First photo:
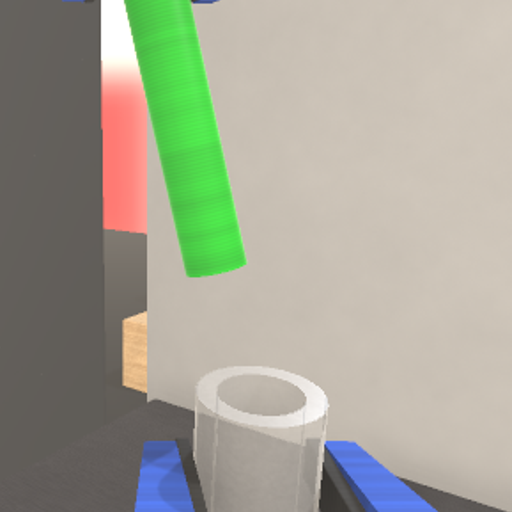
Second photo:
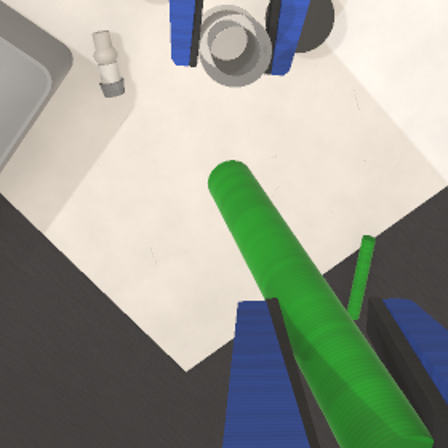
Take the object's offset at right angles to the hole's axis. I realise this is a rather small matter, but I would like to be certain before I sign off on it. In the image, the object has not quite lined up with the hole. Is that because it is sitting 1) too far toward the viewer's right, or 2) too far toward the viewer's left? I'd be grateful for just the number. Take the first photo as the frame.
2

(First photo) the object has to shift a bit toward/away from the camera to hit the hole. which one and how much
toward, 28.2 mm

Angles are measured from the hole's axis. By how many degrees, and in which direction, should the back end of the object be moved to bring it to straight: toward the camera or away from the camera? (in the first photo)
6°, toward the camera

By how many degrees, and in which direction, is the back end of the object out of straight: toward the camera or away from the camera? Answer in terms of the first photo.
6°, away from the camera

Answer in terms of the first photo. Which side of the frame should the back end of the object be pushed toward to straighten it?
Right

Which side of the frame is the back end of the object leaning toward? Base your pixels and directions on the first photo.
Left
